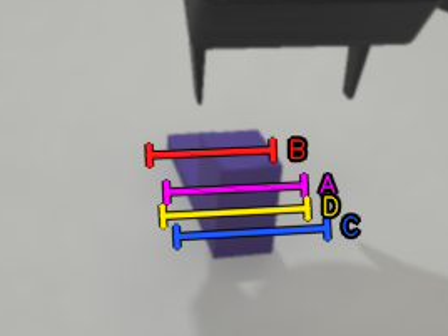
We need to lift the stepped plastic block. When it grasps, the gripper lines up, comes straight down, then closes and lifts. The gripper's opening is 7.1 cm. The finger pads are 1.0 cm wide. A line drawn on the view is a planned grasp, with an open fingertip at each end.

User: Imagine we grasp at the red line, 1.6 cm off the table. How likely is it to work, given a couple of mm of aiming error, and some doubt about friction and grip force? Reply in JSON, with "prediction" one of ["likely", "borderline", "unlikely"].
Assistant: {"prediction": "unlikely"}
